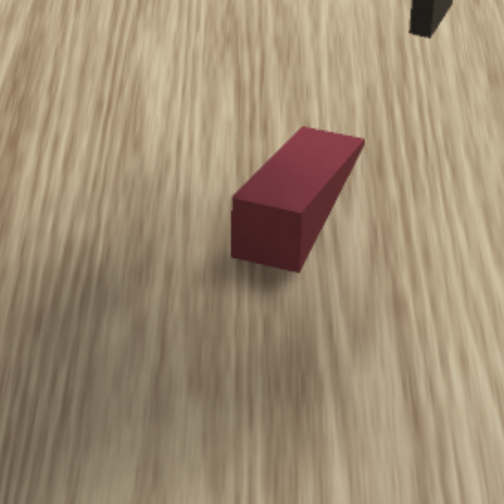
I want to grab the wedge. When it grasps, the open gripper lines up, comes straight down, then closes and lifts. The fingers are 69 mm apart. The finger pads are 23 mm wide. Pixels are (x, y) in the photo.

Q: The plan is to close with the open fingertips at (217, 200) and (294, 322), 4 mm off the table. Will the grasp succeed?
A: No
